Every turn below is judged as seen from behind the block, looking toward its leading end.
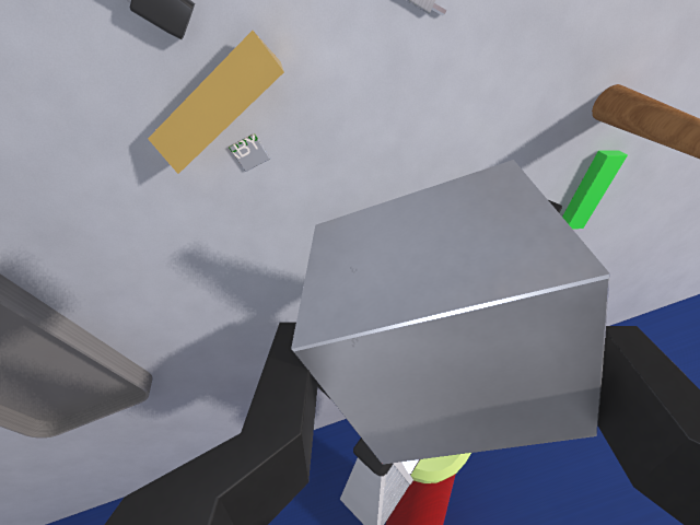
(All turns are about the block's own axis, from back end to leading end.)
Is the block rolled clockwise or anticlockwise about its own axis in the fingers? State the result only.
anticlockwise
